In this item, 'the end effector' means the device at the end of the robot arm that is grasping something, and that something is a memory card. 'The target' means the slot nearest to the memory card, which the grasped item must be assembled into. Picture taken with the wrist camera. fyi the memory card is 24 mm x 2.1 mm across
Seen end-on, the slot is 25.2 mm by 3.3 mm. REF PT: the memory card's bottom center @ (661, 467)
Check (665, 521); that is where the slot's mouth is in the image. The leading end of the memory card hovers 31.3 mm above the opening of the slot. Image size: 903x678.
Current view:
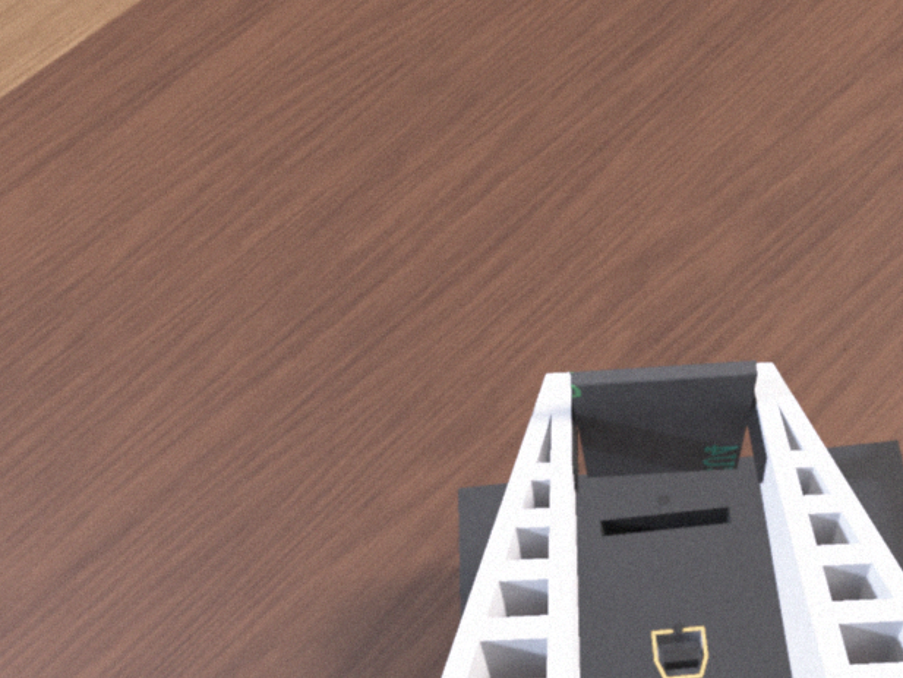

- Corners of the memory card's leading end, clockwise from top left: (587, 466), (735, 457), (737, 469), (587, 478)
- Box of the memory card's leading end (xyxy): [587, 457, 737, 478]
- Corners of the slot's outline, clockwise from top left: (600, 520), (729, 506), (731, 522), (601, 536)
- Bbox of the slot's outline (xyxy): [600, 506, 731, 536]
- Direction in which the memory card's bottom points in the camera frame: [0.06, 0.43, 0.90]
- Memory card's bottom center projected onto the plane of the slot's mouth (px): (666, 523)
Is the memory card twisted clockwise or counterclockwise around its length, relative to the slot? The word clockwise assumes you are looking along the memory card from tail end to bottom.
Clockwise
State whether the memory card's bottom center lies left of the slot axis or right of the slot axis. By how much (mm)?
0 mm
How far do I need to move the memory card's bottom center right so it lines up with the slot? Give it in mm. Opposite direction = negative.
0
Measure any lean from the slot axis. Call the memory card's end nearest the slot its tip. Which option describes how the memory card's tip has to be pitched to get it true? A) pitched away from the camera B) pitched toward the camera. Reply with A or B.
A
